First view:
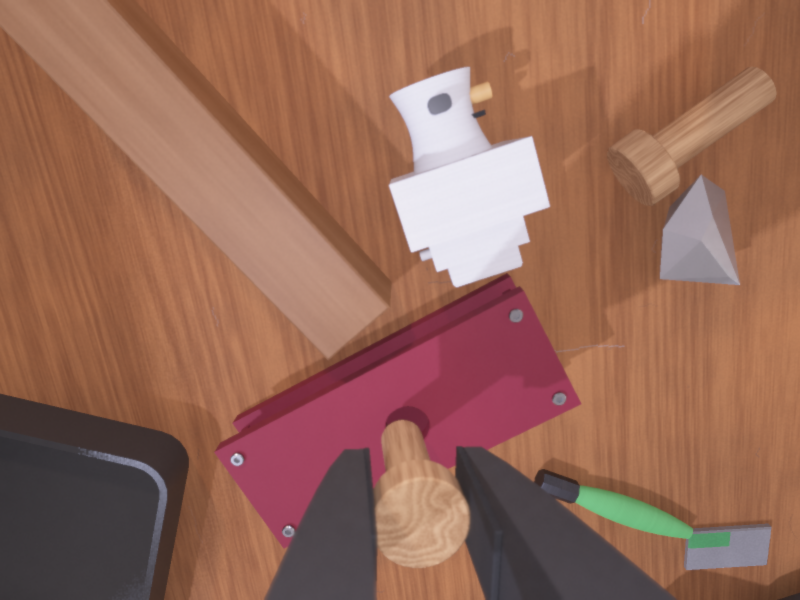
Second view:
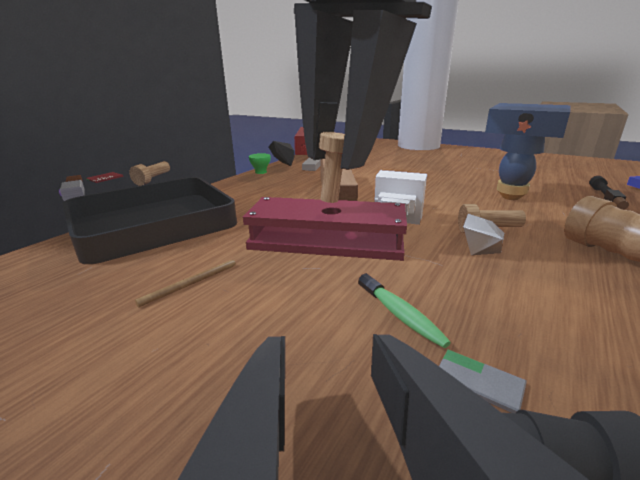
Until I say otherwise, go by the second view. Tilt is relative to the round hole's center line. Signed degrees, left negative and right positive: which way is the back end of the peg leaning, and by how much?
+7°

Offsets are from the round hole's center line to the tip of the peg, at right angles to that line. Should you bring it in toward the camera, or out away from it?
In toward the camera

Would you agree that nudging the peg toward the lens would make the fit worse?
No

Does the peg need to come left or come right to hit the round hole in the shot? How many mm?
Right, 1 mm

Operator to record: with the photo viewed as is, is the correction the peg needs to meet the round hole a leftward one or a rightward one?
Rightward
